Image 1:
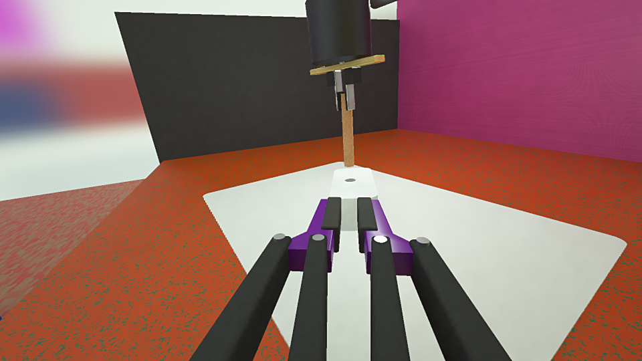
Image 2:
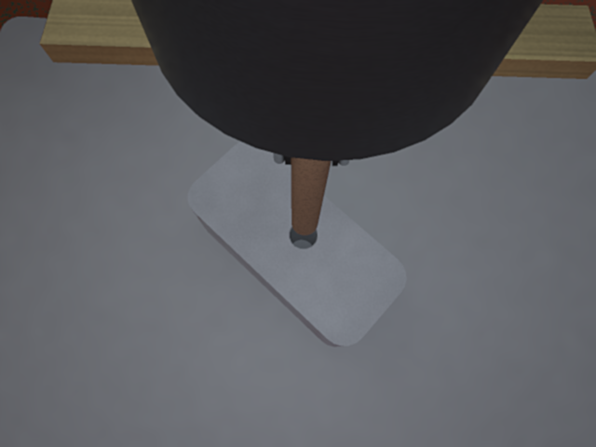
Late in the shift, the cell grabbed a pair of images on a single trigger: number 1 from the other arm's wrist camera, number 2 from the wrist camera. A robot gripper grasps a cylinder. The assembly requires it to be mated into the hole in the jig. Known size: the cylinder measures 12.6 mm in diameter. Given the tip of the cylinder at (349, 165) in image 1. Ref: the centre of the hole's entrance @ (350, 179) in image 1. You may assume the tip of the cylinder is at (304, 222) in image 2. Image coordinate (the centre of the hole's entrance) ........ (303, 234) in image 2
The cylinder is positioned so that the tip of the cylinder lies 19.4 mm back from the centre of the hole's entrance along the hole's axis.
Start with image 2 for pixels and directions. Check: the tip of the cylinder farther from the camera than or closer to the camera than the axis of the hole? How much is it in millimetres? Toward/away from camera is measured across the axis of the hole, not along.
0.7 mm farther

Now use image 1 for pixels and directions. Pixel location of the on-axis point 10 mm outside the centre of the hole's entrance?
(350, 172)

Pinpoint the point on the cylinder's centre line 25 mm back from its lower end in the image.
(348, 146)

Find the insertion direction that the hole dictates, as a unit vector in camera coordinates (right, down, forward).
[0.07, 0.94, 0.33]

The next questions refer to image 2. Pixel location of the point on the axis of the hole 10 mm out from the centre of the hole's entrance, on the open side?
(304, 229)

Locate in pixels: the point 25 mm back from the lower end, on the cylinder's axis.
(306, 204)

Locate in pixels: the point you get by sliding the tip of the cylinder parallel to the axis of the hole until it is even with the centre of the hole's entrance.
(303, 233)

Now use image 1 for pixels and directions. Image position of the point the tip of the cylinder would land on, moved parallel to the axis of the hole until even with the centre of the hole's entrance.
(349, 180)
